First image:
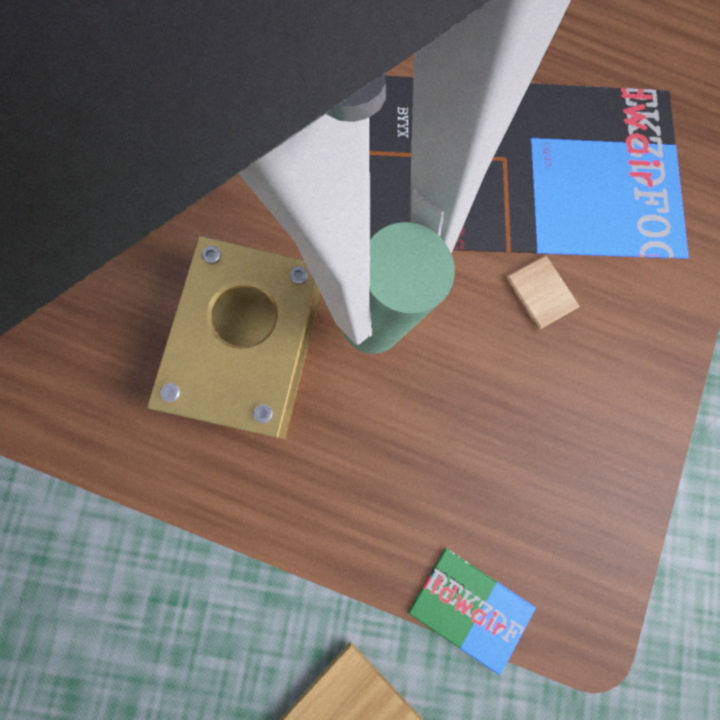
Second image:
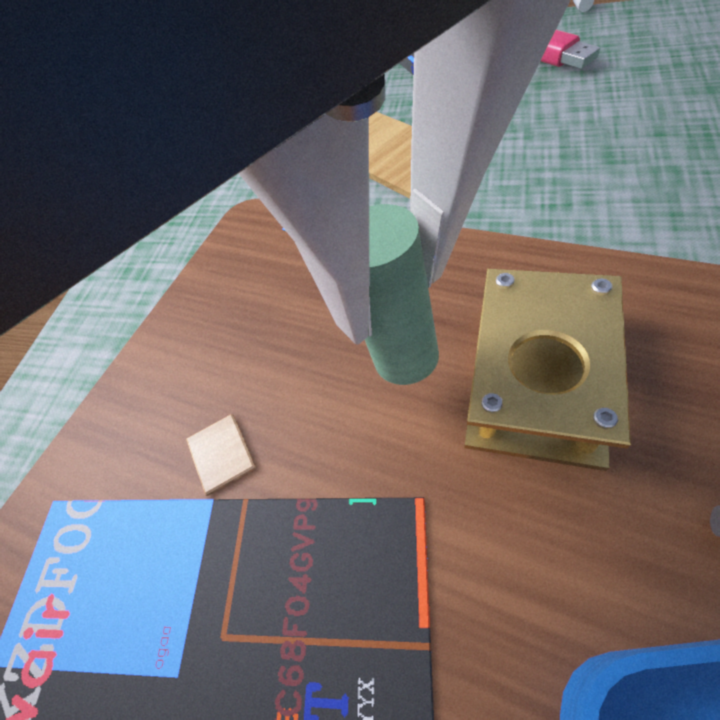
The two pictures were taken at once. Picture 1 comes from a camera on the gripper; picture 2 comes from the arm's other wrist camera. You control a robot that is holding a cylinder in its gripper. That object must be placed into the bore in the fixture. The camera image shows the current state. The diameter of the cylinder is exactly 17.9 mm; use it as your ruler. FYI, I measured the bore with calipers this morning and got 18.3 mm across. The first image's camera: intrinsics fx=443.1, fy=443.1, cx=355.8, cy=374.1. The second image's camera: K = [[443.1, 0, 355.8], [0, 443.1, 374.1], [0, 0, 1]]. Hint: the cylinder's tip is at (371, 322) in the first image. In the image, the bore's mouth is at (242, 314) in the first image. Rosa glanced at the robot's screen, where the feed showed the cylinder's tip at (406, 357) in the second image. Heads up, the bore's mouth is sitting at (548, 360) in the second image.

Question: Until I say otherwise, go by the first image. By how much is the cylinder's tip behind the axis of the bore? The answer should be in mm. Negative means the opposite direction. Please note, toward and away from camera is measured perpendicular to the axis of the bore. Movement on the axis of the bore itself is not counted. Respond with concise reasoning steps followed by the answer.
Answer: The first image: tip at (371, 322), bore at (242, 314)
The second image: tip at (406, 357), bore at (548, 360)
Let g be the gap along the axis, d the offset away from the first image's camera, and s the offset to the right in the first image
s ≈ 35.5 mm
In the first image it looks -21.2 mm out along the axis: 0.35 g + 0.86 d - 0.36 s = -21.2
In the second image it looks -10.1 mm out along the axis: 0.56 g - 0.64 d - 0.52 s = -10.1
Solving: g = 2.6 mm, d = -10.8 mm
=> -10.8
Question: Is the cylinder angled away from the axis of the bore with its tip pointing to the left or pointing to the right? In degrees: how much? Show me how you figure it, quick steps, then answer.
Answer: Tip at (371, 322)
30 mm back along its center line: (394, 289)
If it were straight, that would be at (383, 284)
The difference has a component of 9.8 px to the right
At about 4.54 px/mm, that's 9.8 / 4.54 = 2.2 mm
Its top leans asin(2.2 / 30) = 4° that way, so its tip points to the left
=> left, 4°
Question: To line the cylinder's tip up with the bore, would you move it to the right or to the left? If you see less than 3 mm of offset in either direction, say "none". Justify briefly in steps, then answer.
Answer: Tip at (371, 322), bore at (242, 314)
Gap along the axis ≈ 2.6 mm
Pushed straight in, it lands at (371, 325)
Its miss has a component of 123.5 px to the right
Scale that way ≈ 3.48 px/mm
Offset = 123.5 / 3.48 = 35.5 mm
=> left
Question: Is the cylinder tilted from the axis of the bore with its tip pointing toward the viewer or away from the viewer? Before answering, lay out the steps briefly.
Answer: Tip at (371, 322)
30 mm back along its center line: (394, 289)
If it were straight, that would be at (383, 284)
The difference has a component of 6.0 px toward the viewer
At about 4.43 px/mm, that's 6.0 / 4.43 = 1.4 mm
Its top leans asin(1.4 / 30) = 3° that way, so its tip points away from the viewer
=> away
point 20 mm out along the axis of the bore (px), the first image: (225, 290)
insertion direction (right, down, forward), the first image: [-0.05, 0.16, 0.99]
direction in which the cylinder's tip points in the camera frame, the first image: [-0.13, 0.13, 0.98]
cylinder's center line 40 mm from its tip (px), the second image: (375, 245)
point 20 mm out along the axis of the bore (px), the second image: (565, 313)
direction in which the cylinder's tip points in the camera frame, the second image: [0.24, 0.53, 0.81]
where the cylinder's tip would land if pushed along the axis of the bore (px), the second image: (406, 362)
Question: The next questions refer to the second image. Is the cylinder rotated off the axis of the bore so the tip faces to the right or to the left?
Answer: right
